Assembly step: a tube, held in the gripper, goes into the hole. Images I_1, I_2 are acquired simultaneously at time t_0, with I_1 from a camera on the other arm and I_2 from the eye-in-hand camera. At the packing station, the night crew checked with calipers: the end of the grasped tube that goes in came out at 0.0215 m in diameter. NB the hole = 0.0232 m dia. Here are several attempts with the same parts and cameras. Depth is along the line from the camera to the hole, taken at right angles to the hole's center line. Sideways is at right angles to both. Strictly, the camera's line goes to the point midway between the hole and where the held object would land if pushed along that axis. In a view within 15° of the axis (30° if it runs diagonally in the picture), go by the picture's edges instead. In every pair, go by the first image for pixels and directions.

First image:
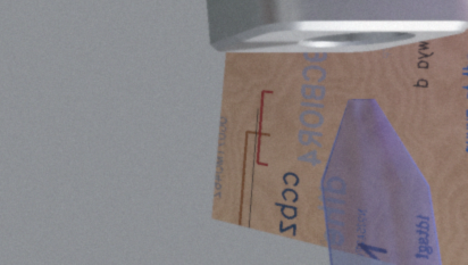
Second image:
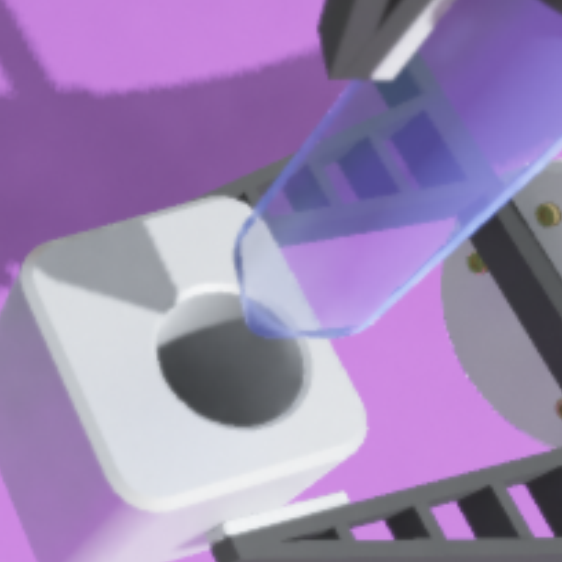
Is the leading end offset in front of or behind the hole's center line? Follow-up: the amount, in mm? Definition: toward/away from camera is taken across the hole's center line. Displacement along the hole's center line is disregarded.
0 mm

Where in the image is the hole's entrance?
(353,39)

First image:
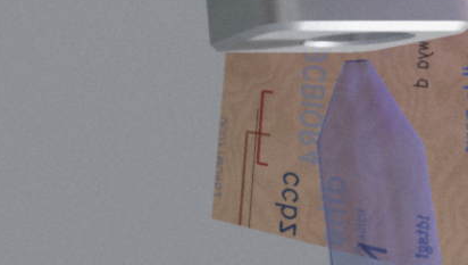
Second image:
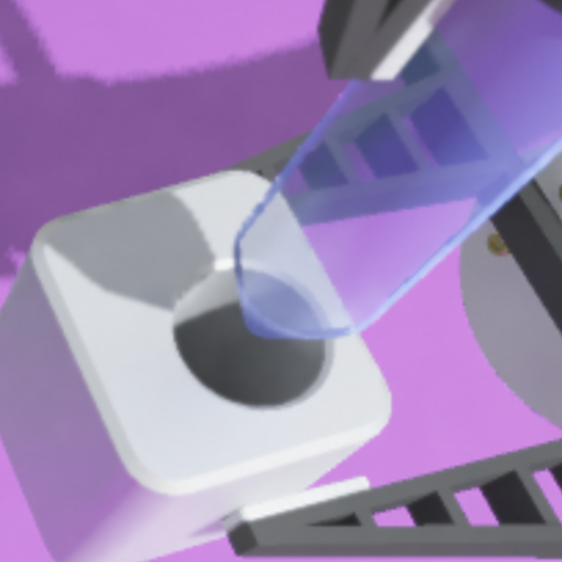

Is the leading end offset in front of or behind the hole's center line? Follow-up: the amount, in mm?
0 mm

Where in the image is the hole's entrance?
(353,39)

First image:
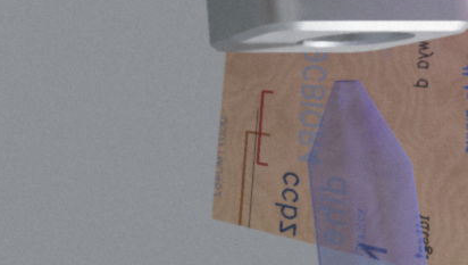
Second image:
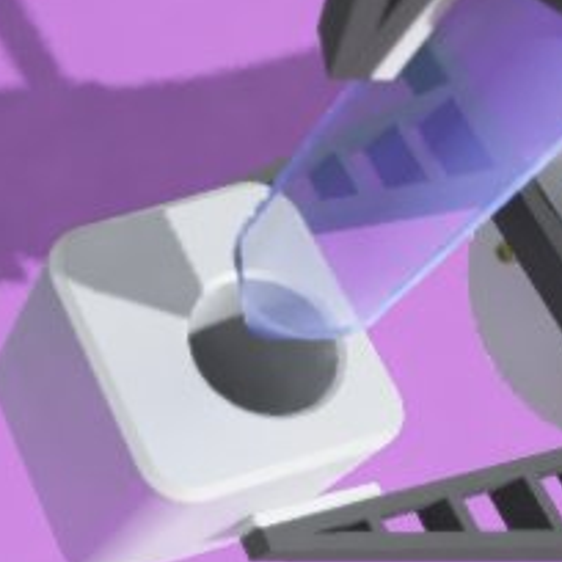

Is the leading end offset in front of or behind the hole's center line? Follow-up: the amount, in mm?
Behind, 3 mm

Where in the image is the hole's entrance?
(353,39)

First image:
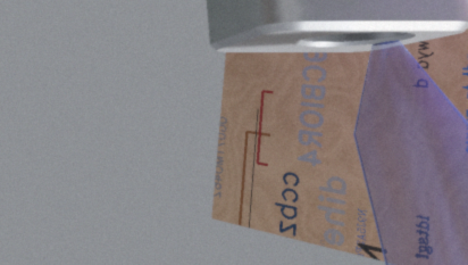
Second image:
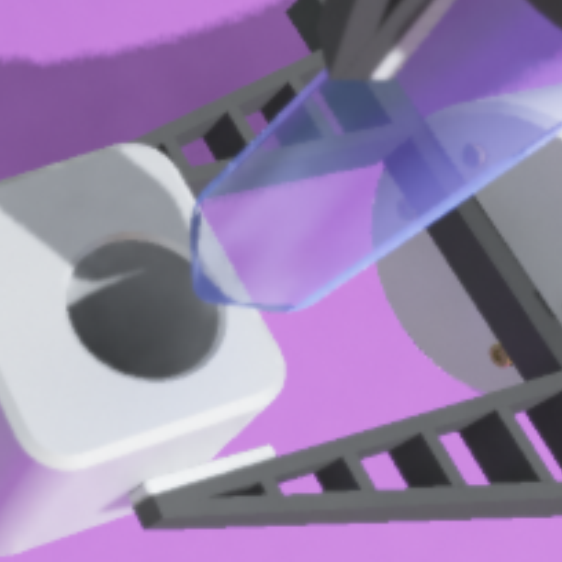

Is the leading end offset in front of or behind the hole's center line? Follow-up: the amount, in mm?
In front, 8 mm

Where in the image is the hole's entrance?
(353,39)

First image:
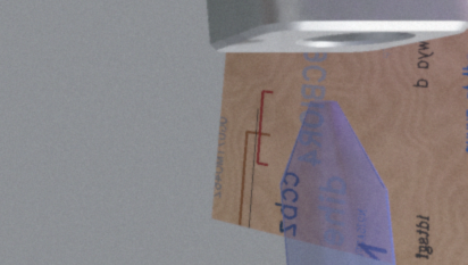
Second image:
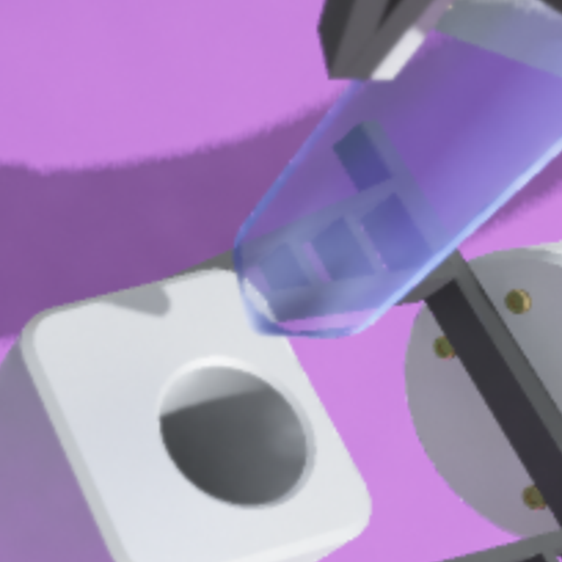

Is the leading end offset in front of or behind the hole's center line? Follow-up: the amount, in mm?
In front, 9 mm

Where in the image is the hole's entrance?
(353,39)
